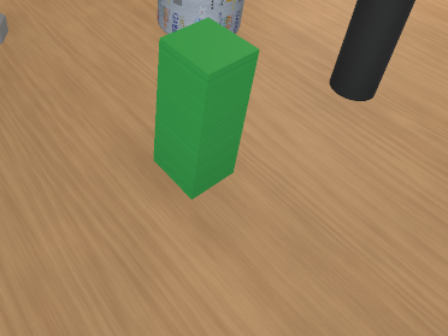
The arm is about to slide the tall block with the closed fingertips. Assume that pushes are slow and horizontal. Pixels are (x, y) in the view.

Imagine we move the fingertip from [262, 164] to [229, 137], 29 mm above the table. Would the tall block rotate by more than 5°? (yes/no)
yes
